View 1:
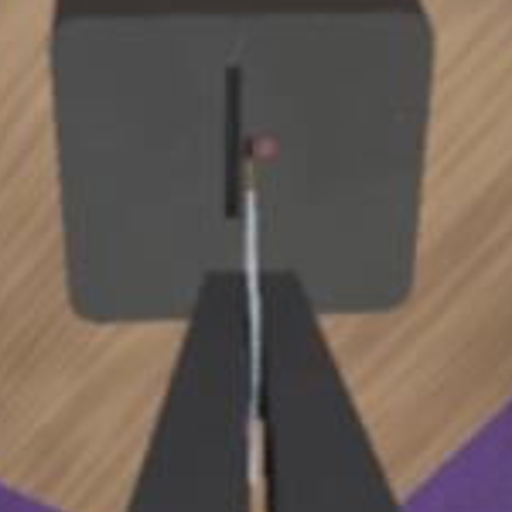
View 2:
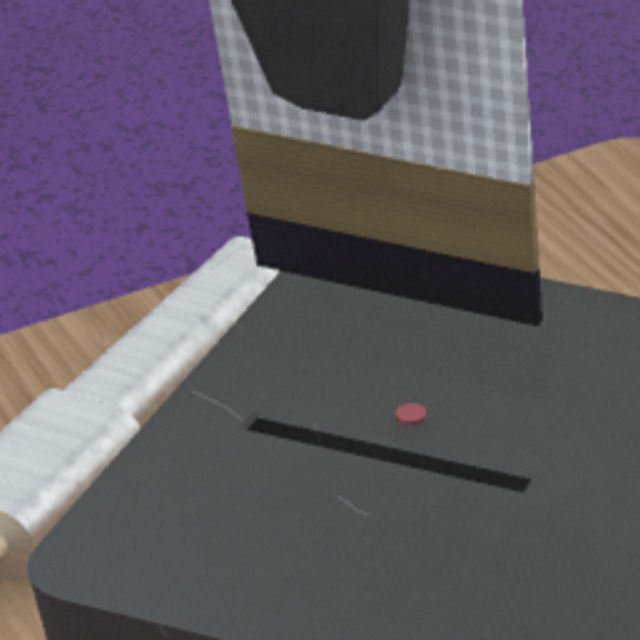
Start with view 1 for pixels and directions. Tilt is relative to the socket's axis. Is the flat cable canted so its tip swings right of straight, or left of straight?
Right
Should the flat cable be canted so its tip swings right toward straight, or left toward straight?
Left
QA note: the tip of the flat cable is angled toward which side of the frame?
Right
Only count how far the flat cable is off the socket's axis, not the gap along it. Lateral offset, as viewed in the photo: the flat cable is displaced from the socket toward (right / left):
Right
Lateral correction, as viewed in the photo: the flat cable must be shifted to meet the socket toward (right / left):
Left
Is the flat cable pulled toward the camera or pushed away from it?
pushed
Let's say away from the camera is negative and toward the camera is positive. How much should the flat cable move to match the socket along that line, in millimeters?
+1.6 mm
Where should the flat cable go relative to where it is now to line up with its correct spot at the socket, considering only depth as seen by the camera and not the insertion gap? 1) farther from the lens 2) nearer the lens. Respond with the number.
2
